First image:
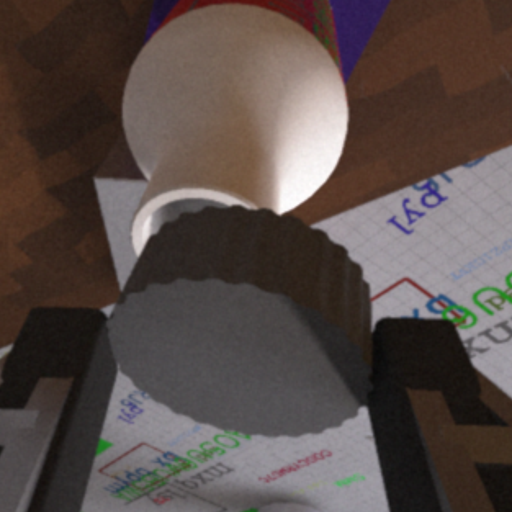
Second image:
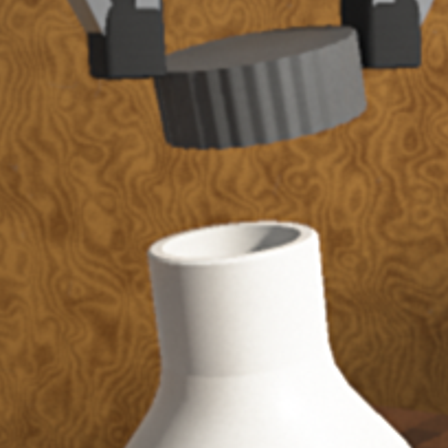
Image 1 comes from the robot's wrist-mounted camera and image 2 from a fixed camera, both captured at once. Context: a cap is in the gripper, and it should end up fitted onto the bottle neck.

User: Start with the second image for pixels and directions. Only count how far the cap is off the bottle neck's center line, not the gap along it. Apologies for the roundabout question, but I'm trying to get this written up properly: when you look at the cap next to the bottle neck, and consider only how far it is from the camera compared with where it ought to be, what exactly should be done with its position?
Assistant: Move it closer to the camera
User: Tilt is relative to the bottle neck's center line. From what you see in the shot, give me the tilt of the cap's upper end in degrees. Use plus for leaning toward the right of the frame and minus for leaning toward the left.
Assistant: -4.0°
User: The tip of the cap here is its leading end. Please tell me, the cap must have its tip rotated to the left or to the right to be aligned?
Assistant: To the left.
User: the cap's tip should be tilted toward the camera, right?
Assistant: yes
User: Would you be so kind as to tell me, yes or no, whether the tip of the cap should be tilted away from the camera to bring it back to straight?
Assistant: No
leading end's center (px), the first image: (250, 294)
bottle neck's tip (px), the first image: (202, 247)
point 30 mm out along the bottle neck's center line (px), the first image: (158, 422)
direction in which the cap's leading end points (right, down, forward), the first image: [0.20, -0.62, 0.76]
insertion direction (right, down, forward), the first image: [0.12, -0.60, 0.79]
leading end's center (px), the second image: (265, 122)
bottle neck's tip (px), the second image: (232, 240)
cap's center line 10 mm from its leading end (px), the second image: (253, 54)
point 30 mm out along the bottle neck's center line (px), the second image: (208, 29)
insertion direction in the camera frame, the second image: [0.09, 0.94, 0.32]
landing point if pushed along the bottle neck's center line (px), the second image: (275, 223)
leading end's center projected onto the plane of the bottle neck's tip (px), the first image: (259, 221)
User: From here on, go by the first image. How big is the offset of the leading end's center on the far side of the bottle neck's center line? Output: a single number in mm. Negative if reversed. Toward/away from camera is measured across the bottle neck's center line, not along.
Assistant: -7.8
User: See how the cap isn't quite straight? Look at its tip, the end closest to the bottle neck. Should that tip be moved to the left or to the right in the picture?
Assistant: Left
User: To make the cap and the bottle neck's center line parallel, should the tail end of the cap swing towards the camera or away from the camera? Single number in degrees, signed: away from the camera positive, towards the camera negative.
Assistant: -2.9
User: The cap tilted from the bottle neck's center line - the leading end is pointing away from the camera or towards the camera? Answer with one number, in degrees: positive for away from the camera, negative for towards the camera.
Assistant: -2.9
